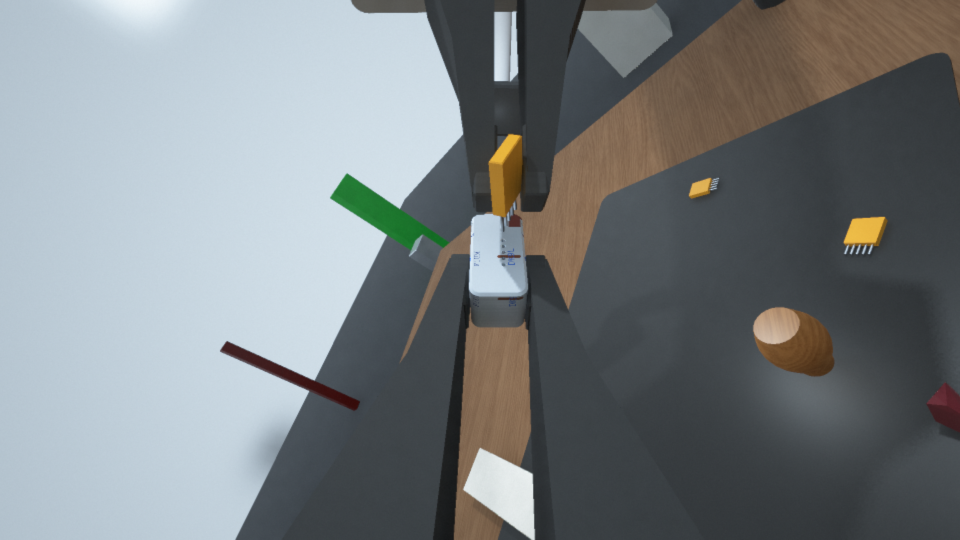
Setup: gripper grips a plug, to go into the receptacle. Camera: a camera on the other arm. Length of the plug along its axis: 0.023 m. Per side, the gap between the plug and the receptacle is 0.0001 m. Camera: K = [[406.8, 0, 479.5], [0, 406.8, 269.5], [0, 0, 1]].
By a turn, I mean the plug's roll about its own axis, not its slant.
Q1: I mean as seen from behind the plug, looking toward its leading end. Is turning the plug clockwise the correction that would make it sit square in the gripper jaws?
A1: No
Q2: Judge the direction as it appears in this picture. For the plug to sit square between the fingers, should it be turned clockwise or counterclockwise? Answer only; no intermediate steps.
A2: Counterclockwise
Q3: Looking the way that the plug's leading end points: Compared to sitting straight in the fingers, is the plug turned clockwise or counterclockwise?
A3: Clockwise
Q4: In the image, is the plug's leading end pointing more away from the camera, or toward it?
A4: Away
